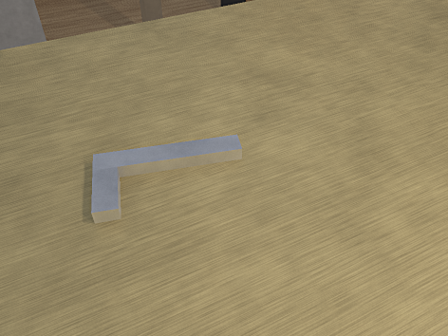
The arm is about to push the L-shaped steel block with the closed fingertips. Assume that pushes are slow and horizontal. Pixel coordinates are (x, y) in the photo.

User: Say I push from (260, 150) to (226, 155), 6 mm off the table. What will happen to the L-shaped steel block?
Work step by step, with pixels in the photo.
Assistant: In the photo, it goes mostly left.
The center of mass is at (153, 166).
The push's line passes through the center of mass.
Pushing left, through the center of mass, slides it with almost no turn.
Answer: It slides along with almost no turn.
